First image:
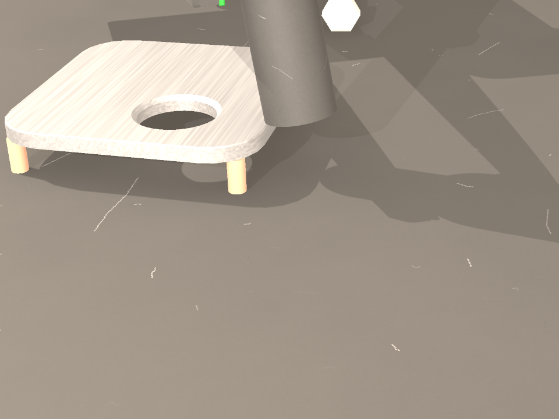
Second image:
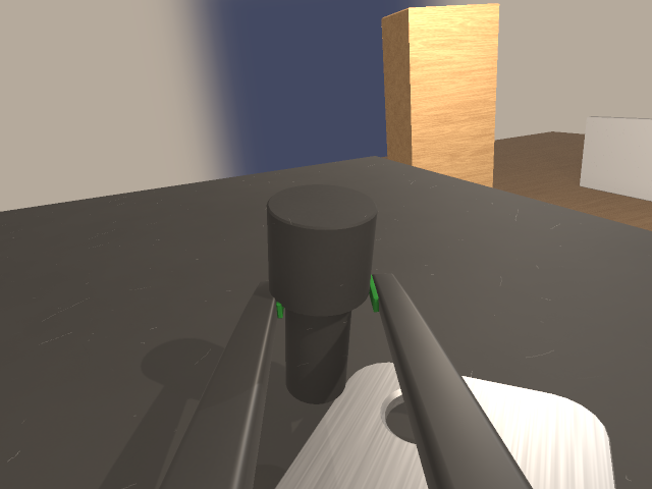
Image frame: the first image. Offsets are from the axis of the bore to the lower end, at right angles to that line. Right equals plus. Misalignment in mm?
34 mm
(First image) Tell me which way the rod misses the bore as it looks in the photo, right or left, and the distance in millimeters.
Right, 34 millimeters
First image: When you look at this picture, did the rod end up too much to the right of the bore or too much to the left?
right
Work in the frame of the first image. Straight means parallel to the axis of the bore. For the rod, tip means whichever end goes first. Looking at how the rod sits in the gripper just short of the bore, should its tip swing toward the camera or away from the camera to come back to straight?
Its tip should swing 7° away from the camera.
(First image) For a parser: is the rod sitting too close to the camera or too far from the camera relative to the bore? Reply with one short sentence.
It is too close to the camera.
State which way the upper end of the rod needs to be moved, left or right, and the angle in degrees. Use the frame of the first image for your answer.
Right, 8 degrees
